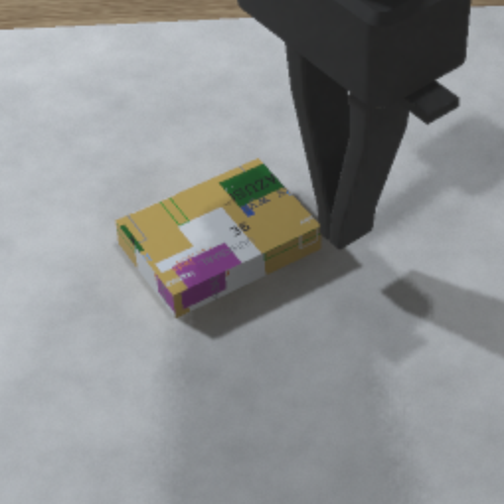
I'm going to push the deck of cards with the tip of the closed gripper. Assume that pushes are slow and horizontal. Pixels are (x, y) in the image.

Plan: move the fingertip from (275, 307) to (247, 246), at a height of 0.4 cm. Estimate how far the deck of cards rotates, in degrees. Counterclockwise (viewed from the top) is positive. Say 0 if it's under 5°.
10
